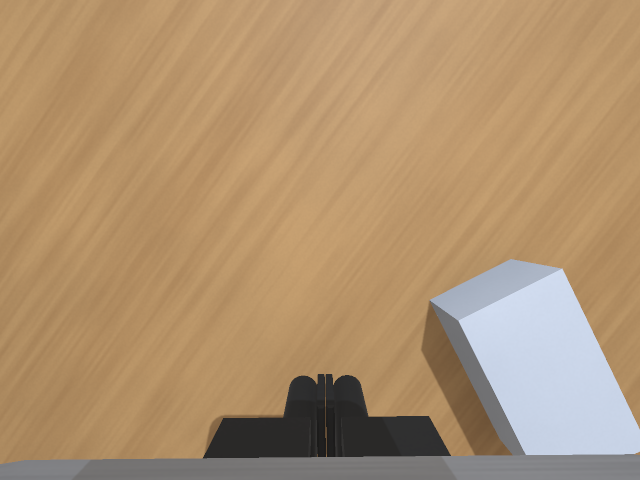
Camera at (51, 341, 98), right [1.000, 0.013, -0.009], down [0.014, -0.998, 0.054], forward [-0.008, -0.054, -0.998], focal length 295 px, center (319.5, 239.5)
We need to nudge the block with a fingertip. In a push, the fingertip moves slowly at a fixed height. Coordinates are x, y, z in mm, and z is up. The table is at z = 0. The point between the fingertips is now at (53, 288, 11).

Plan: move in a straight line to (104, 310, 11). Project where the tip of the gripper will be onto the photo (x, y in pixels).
(496, 332)

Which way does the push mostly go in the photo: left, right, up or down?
right

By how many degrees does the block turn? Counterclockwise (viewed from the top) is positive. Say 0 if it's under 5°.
-34

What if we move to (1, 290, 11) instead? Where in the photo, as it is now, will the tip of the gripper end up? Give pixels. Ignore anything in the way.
(157, 389)
